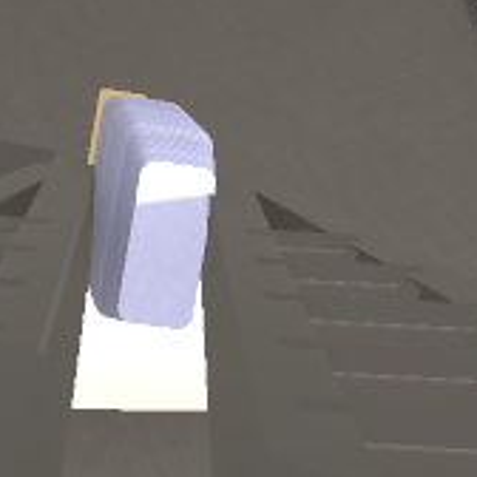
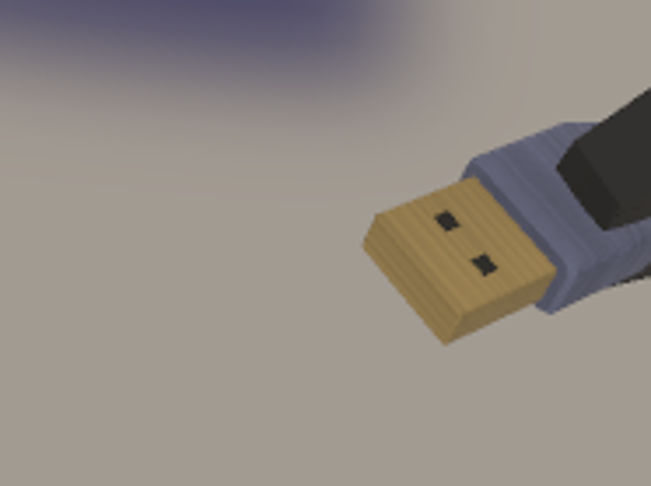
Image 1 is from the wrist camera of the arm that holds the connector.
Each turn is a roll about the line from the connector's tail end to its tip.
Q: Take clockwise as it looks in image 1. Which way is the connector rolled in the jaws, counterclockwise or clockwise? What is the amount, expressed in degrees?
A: Clockwise, 8 degrees

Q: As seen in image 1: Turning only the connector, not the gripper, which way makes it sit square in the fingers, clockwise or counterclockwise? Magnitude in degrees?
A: Counterclockwise, 8 degrees

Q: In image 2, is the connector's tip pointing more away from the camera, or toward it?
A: Toward
